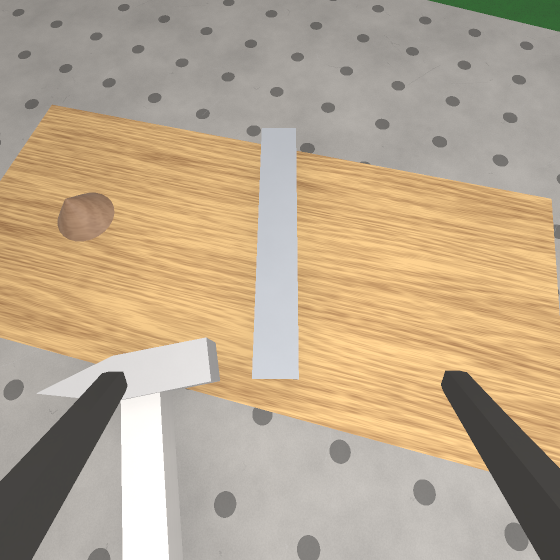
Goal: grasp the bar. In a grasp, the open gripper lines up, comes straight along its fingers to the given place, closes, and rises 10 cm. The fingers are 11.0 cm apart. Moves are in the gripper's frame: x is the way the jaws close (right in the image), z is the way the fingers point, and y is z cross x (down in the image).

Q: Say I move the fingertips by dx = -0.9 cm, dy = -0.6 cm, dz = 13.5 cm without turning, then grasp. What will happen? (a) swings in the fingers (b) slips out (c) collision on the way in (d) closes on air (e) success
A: e

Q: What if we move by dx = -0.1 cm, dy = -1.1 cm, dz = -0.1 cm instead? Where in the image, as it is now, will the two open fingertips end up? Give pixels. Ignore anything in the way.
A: [113, 355] and [448, 354]

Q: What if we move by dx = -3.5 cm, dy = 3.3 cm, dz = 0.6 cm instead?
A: [67, 428] and [331, 427]

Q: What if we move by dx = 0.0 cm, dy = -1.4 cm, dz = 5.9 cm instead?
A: [175, 271] and [390, 270]
